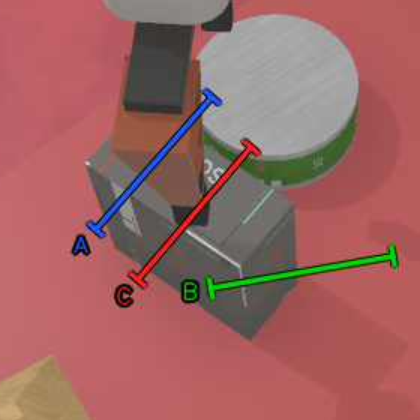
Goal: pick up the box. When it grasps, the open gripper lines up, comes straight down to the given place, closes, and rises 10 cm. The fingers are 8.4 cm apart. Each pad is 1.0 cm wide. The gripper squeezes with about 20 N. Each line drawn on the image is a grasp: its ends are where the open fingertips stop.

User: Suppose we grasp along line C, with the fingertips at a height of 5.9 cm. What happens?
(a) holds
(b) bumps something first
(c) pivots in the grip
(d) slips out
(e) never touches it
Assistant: a
